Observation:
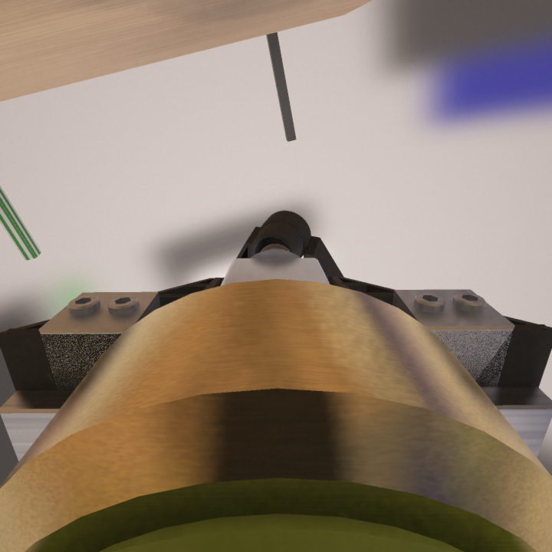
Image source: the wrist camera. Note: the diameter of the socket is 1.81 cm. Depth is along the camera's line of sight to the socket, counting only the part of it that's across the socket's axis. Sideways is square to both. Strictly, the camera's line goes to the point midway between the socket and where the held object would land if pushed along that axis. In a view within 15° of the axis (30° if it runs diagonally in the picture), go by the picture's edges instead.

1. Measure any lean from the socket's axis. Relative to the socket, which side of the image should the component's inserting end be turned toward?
Right

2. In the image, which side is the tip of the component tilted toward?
Left

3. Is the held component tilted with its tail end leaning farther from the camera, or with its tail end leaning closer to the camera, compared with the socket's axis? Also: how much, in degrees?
Closer, 18°

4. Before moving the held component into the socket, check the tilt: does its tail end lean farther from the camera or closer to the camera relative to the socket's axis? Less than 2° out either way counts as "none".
Closer

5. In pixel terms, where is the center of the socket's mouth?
(272,255)

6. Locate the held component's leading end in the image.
(275,259)

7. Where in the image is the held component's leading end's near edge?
(283,245)

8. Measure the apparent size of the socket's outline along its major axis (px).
38 px

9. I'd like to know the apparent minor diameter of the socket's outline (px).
32 px

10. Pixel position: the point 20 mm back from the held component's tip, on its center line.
(275,275)

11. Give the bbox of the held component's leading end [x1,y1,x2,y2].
[259, 244, 291, 274]

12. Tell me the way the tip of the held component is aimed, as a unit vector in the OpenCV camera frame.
[0.00, -0.38, 0.93]

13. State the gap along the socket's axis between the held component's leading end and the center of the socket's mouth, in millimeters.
2.8 mm

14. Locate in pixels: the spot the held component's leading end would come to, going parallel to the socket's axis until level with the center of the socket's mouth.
(277,256)
